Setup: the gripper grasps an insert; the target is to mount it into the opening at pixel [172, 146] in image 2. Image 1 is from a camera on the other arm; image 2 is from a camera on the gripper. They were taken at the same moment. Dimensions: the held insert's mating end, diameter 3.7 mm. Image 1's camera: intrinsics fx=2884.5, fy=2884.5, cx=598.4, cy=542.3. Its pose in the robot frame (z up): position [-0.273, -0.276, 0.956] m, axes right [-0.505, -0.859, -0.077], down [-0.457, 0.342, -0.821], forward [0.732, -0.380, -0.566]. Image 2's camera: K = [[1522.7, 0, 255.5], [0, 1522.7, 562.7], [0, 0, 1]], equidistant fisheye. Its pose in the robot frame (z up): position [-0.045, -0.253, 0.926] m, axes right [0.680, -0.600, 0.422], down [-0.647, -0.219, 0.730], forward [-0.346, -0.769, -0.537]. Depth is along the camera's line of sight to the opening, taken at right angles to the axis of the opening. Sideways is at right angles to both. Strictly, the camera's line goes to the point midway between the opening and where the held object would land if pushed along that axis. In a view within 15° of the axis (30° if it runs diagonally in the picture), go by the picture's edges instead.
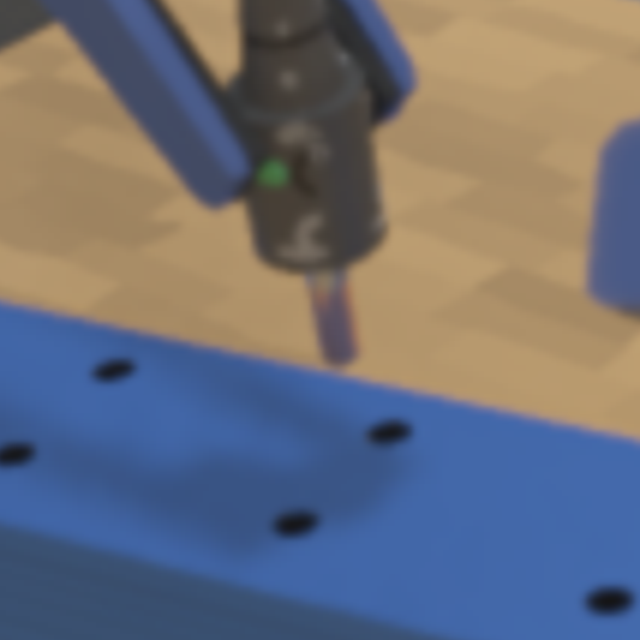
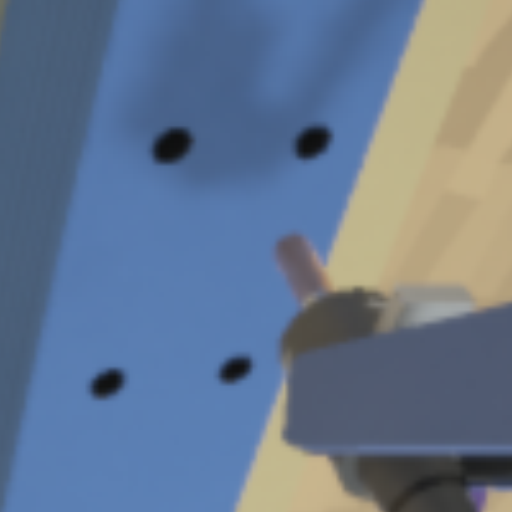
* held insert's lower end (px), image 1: [341, 356]
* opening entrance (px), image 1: [295, 524]
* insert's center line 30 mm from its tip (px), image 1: [287, 53]
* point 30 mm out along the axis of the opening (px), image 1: [246, 221]
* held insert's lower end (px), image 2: [289, 246]
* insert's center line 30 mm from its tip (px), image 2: [416, 481]
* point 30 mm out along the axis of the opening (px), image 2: [310, 345]
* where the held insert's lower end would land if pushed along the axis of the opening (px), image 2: [229, 164]
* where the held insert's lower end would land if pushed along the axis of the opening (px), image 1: [361, 488]

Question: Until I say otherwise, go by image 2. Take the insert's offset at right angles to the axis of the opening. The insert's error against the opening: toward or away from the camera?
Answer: Away

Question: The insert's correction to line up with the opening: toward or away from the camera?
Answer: Toward

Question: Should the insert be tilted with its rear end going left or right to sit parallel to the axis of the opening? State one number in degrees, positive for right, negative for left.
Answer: 5.2

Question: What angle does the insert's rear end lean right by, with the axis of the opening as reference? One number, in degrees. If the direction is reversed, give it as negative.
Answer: -5.2

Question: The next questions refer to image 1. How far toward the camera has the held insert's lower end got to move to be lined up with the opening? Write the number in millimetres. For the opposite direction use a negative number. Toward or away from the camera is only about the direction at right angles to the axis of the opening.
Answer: 4.1
